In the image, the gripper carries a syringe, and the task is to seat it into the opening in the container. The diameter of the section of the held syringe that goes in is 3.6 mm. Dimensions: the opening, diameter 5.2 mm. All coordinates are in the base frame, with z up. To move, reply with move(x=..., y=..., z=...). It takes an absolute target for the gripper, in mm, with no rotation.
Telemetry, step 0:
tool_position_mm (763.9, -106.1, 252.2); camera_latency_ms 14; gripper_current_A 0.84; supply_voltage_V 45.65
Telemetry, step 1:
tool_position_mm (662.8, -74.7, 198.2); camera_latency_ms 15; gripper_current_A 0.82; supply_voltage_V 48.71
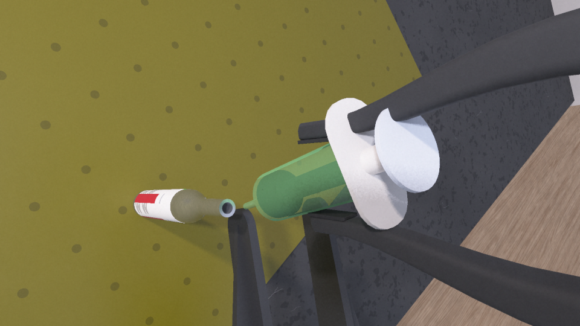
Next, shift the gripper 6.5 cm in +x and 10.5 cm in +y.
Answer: move(x=727.8, y=30.3, z=198.2)
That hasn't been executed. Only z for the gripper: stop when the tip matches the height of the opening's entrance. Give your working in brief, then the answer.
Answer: Now at (662.8, -74.7, 198.2)
Move by (0.0, 0.0, -1.8)
x: 662.8 + 0.0 = 662.8
y: -74.7 + 0.0 = -74.7
z: 198.2 - 1.8 = 196.4
So: move(x=662.8, y=-74.7, z=196.4)
